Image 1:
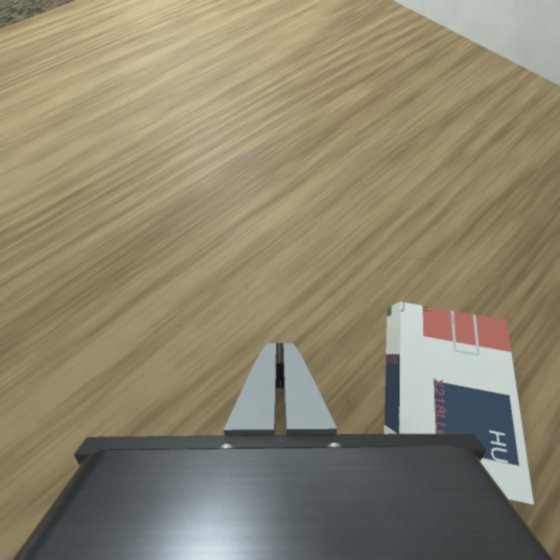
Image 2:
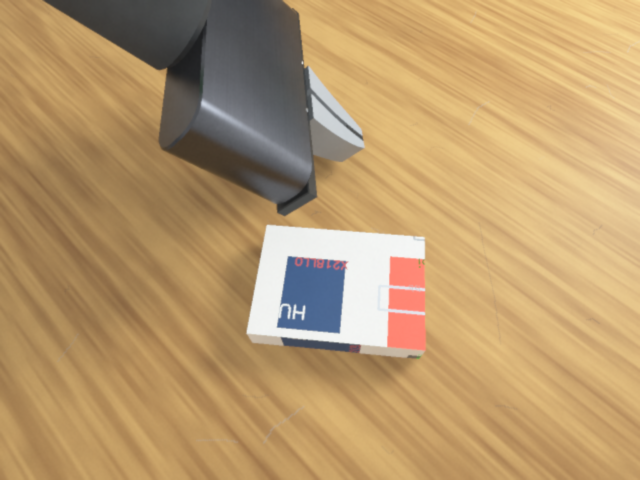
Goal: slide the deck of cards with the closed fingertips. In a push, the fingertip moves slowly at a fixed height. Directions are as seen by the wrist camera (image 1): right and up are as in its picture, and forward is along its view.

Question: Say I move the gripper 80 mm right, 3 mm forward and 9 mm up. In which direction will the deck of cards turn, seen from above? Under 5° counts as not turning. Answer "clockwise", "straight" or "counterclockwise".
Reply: clockwise

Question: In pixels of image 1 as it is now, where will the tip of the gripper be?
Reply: [416, 337]

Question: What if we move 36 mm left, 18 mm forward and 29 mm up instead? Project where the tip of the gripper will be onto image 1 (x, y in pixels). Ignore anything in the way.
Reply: [224, 301]

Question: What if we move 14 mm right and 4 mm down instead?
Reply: [304, 362]
